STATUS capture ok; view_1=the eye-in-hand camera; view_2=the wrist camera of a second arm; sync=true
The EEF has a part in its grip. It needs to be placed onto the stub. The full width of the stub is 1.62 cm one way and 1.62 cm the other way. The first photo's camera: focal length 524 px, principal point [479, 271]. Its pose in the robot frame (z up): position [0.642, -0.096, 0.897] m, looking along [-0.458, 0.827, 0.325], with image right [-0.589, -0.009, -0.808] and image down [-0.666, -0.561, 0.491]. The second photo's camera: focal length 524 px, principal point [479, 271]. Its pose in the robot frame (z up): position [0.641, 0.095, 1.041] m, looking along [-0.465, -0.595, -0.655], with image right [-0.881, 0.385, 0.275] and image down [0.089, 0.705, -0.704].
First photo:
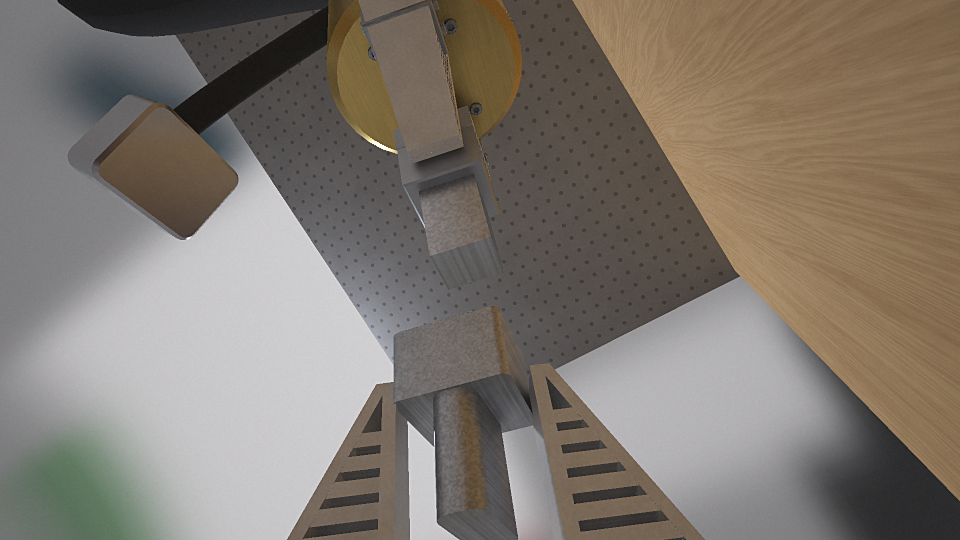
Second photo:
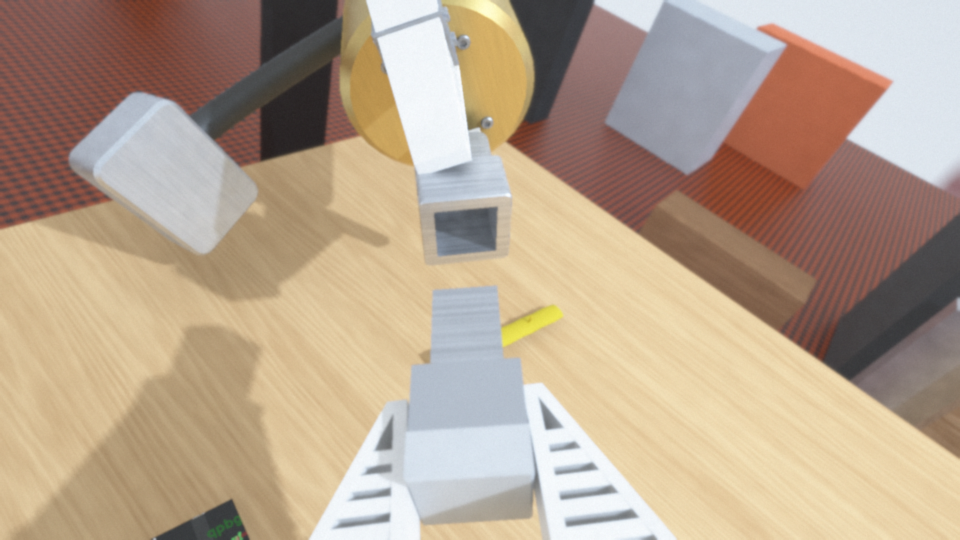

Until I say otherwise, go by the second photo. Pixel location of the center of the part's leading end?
[466, 232]
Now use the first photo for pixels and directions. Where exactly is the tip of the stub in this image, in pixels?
[468, 264]
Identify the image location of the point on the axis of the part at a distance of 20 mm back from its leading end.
[469, 425]
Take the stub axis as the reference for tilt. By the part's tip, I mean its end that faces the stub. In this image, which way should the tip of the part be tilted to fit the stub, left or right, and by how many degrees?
Left, 4.3 degrees
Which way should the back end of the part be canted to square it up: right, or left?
It should be canted right.
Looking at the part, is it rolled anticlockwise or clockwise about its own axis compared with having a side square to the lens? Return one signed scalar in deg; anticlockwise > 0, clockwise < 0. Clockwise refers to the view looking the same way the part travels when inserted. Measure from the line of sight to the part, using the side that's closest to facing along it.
16.6
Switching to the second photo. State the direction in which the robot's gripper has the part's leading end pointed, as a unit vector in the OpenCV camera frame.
[0.14, 0.75, -0.65]
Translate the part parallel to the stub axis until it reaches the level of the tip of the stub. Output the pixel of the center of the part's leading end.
[468, 292]
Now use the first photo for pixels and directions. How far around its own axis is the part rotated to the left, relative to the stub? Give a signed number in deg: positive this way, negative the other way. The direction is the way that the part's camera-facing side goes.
3.3
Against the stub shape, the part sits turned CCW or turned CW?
CCW
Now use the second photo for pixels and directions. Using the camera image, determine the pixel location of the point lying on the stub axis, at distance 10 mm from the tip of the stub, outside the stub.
[466, 280]
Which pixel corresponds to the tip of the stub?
[467, 308]
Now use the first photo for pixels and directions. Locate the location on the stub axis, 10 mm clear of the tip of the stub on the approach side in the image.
[475, 295]
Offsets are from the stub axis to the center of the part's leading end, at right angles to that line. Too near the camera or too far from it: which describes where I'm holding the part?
Too far from it.
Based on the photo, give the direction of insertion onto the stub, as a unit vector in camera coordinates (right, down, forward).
[-0.19, -0.78, 0.60]
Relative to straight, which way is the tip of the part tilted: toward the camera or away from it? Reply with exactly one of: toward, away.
away
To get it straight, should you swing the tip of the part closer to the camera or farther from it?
closer
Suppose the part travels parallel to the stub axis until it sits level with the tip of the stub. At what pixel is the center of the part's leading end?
[447, 273]
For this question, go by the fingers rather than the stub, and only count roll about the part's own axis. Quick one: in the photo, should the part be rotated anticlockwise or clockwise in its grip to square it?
It should be rotated clockwise in its grip.
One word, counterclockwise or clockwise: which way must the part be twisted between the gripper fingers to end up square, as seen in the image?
clockwise
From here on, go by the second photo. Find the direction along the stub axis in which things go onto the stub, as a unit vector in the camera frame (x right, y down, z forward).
[0.04, 0.72, -0.70]
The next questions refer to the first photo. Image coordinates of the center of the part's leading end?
[462, 347]
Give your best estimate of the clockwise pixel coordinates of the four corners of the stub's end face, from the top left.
[429, 256], [490, 236], [504, 272], [448, 289]
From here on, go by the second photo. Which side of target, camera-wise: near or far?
Near.
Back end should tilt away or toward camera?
away
